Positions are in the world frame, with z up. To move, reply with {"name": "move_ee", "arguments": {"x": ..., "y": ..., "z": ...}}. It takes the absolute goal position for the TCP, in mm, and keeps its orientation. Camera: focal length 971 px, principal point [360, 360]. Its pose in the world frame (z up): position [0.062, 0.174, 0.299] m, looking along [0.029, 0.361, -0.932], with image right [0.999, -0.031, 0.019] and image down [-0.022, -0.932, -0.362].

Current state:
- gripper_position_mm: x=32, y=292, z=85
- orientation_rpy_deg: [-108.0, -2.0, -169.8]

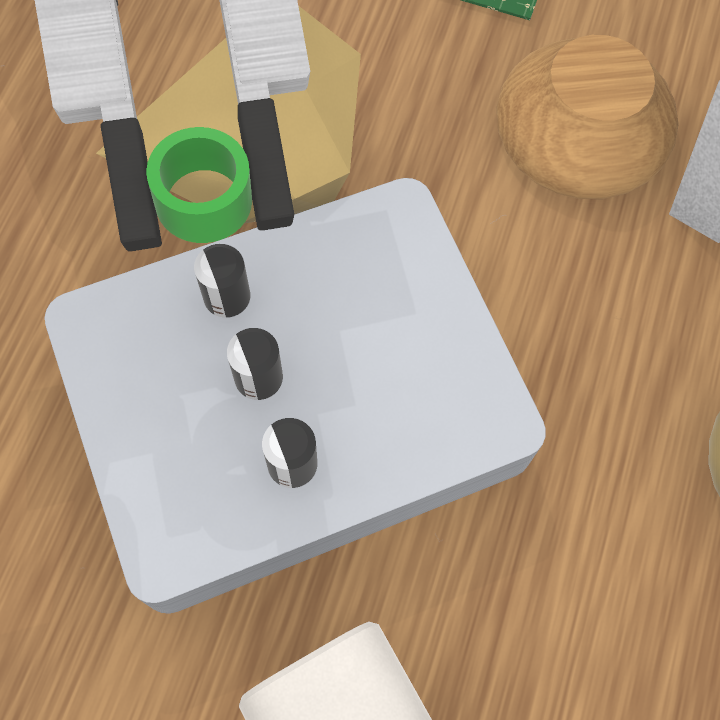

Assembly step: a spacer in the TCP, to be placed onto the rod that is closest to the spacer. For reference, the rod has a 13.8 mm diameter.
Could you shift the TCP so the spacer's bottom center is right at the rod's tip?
{"name": "move_ee", "arguments": {"x": 33, "y": 286, "z": 63}}

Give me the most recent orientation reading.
[-108.0, -2.0, -169.8]
